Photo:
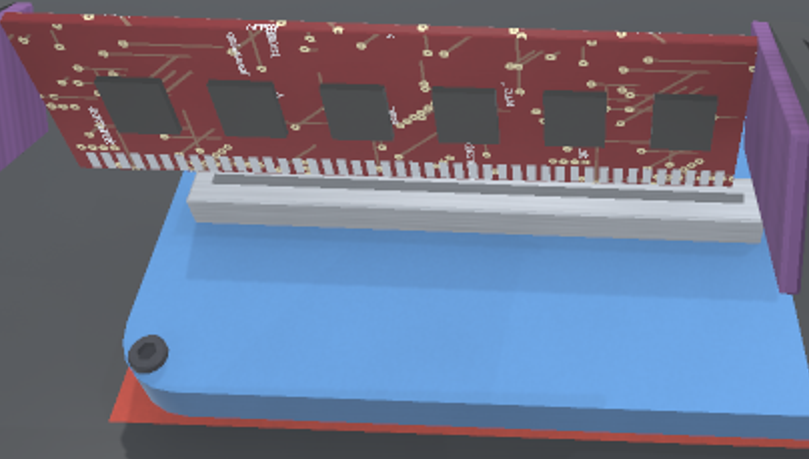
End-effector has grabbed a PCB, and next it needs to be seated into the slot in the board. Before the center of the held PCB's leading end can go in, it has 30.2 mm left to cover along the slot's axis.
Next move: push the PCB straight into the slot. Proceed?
Not yet. Move the PCB 10 mm right and 16 mm to the far side. Then push it straight in.
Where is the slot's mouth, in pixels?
(478, 188)
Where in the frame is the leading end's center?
(408, 173)
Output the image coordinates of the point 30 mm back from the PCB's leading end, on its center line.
(382, 30)
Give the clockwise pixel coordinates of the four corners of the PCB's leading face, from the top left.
(101, 159), (715, 177), (715, 187), (97, 169)
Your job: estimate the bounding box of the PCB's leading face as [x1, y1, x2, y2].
[97, 159, 715, 187]
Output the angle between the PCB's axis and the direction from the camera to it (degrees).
35°
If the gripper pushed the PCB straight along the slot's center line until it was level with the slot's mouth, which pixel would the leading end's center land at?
(430, 282)
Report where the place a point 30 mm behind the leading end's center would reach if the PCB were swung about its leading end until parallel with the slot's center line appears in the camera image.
(380, 30)
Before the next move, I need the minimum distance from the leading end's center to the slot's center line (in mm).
19 mm
